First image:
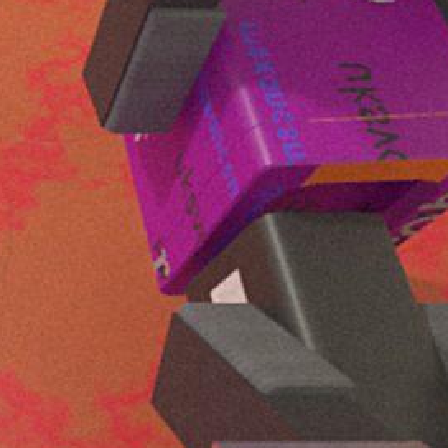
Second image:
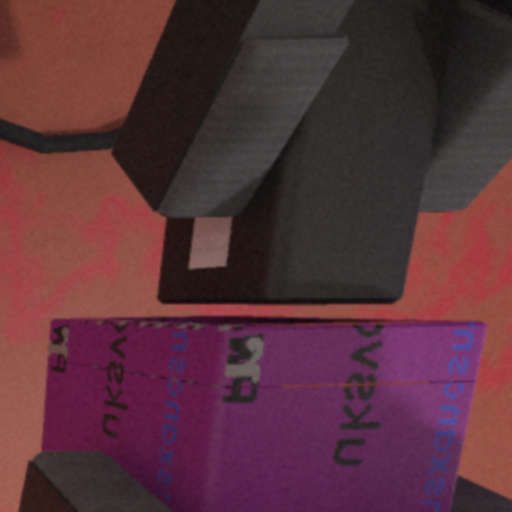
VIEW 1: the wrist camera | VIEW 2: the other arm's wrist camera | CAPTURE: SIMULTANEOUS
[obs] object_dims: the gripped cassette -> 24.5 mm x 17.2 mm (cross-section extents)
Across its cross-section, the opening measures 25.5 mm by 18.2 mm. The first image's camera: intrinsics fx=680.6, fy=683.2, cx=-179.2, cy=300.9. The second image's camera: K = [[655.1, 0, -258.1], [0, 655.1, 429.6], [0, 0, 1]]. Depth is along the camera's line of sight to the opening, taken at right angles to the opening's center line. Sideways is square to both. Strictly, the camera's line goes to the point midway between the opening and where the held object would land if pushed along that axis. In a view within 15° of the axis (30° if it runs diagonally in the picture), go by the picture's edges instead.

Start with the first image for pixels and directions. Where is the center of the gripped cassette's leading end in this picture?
(272, 252)
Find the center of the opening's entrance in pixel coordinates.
(308, 237)
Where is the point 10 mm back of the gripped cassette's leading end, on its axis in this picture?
(291, 313)
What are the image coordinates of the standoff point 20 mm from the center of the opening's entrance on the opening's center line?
(353, 362)
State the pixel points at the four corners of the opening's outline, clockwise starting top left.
(291, 192), (433, 185), (323, 275), (209, 279)
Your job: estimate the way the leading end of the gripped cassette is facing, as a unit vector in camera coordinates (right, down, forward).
[0.01, -0.90, 0.43]
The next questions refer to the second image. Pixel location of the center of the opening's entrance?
(227, 319)
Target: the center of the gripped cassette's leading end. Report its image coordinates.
(263, 304)
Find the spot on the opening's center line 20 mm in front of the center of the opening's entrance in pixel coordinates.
(246, 166)
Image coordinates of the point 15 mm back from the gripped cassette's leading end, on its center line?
(280, 190)
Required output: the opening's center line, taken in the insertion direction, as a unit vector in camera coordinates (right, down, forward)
[0.02, 0.98, 0.19]
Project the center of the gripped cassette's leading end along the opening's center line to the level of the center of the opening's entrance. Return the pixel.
(261, 318)
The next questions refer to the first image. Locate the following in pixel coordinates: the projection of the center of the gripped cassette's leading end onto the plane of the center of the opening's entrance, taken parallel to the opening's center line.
(268, 241)
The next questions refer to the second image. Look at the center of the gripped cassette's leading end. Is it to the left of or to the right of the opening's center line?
Right
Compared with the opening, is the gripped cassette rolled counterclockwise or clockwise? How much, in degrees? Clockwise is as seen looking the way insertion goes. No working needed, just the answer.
Clockwise, 5°
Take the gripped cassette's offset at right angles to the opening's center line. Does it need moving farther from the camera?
No.
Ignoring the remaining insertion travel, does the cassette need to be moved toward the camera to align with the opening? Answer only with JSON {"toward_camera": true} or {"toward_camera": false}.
{"toward_camera": true}
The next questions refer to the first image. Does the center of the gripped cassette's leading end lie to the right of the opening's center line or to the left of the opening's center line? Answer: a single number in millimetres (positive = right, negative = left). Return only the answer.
-5
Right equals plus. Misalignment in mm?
-5 mm
